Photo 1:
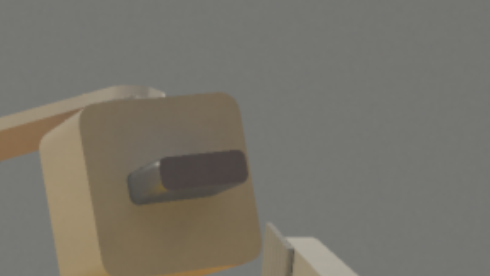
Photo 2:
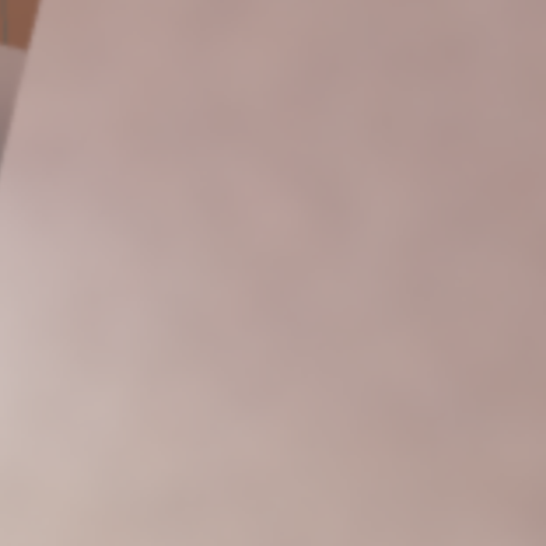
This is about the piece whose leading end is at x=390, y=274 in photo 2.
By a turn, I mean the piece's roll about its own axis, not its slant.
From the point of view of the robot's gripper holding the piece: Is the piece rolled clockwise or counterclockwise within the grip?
Clockwise

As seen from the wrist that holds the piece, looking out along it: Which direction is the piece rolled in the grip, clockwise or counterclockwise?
Clockwise

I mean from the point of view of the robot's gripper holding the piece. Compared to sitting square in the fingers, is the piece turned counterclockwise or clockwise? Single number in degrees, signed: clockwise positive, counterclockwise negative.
13

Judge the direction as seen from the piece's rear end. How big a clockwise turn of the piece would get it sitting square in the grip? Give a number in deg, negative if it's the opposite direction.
-13
